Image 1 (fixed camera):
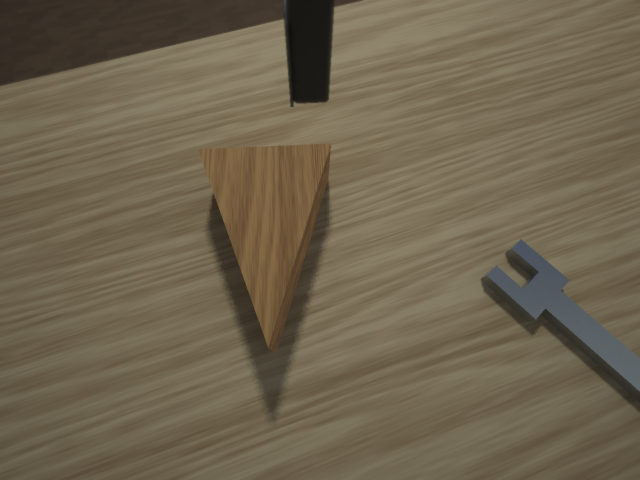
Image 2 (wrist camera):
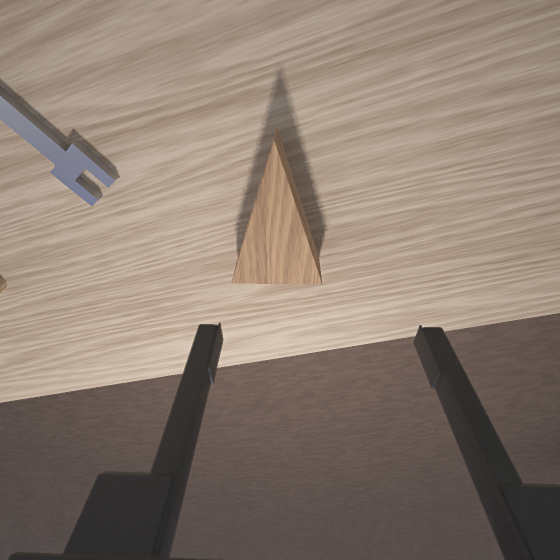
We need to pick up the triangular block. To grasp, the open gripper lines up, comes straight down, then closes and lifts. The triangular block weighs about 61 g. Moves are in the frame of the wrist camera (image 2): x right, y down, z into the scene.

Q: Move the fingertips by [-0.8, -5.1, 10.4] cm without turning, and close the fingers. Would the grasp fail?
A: No.

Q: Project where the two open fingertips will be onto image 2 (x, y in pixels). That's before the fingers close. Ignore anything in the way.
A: [238, 233] and [338, 233]
